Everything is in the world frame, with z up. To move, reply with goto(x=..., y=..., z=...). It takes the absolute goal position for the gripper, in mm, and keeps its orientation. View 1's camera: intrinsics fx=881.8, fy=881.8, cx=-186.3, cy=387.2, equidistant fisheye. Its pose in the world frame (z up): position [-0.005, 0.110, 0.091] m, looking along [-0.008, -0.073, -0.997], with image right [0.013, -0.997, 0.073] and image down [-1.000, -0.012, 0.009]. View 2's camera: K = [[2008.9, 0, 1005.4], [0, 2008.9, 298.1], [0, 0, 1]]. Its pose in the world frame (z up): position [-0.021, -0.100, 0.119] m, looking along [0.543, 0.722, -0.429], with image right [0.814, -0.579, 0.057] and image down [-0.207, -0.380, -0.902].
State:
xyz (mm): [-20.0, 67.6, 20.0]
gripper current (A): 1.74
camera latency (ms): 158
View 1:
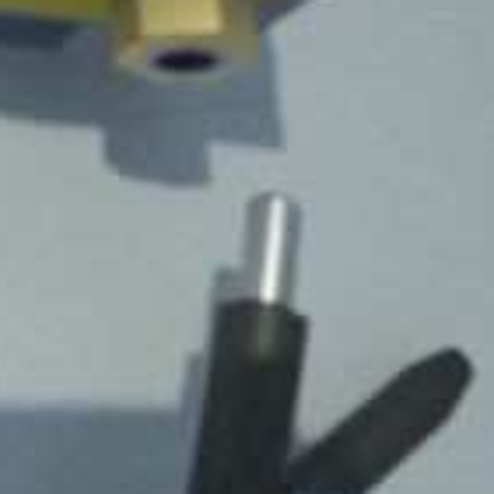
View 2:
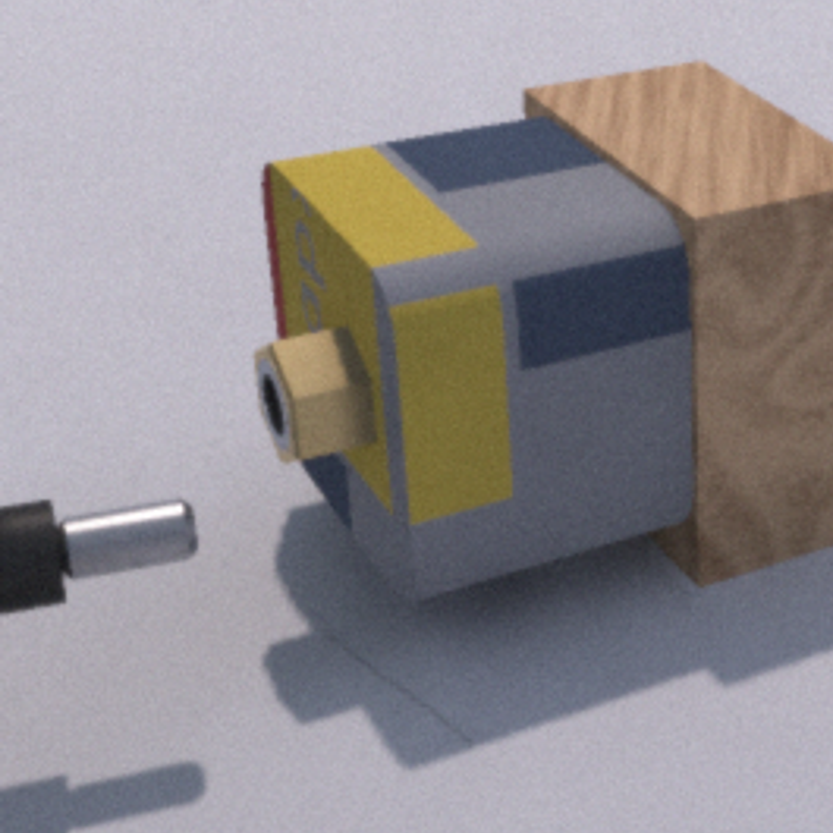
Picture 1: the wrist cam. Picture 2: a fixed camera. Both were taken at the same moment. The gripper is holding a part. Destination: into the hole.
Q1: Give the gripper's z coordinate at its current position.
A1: 20.0
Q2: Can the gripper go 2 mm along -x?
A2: goto(x=-22.0, y=67.6, z=20.0)
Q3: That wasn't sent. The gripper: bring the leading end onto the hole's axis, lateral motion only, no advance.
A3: goto(x=-20.0, y=78.9, z=24.0)
